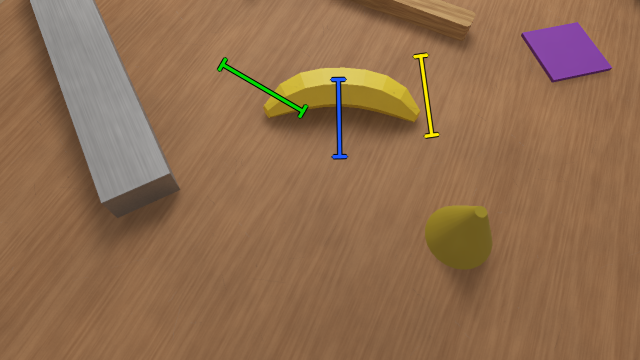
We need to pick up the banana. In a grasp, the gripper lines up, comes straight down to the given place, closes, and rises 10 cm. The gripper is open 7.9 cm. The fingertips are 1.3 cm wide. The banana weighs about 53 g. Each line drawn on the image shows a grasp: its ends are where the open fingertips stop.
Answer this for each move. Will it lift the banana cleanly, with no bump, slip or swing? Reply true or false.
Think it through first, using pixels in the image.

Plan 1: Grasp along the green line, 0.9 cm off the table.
Open fingertips: (222, 64) and (302, 111)
Way in: a finger hits the banana at (308, 98).
Answer: false
